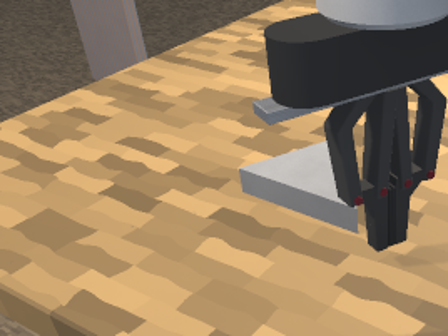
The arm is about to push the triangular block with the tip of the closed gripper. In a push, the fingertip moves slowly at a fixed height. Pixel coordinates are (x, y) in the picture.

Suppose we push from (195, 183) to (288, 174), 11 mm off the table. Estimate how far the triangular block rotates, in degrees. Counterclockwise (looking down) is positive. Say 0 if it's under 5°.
-35
